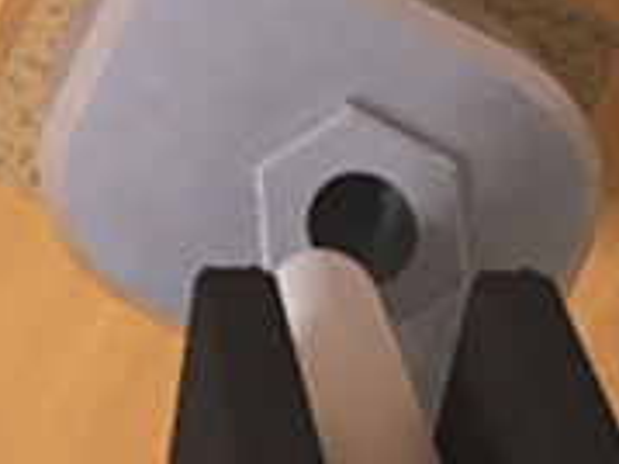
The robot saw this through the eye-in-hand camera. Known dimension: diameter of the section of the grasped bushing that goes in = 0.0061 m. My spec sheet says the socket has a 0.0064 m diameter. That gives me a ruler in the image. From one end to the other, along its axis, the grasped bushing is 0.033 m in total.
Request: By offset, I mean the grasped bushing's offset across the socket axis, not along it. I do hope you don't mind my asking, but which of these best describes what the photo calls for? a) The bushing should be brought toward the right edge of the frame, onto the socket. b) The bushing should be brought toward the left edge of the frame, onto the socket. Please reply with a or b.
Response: a
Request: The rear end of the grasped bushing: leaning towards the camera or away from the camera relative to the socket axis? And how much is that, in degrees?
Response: Away, 1°
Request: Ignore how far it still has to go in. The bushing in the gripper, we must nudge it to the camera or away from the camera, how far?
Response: To the camera, 0.9 mm.
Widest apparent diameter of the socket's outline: 119 px
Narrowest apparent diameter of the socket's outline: 107 px
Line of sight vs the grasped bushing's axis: 26°
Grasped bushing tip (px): (323, 308)
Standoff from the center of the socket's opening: 5.6 mm
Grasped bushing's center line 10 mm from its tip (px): (355, 415)
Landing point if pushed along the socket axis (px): (309, 261)
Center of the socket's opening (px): (361, 228)
